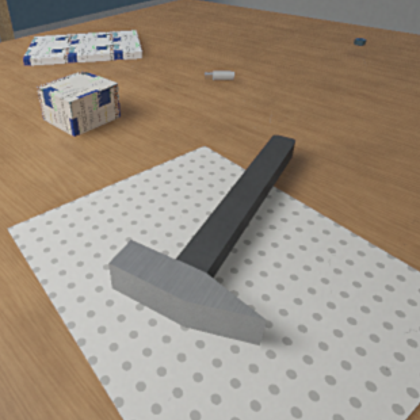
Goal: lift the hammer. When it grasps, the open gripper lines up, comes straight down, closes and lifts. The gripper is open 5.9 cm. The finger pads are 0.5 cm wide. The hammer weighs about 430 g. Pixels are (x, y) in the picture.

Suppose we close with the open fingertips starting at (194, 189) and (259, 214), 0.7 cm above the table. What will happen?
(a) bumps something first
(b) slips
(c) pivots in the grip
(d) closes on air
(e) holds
c
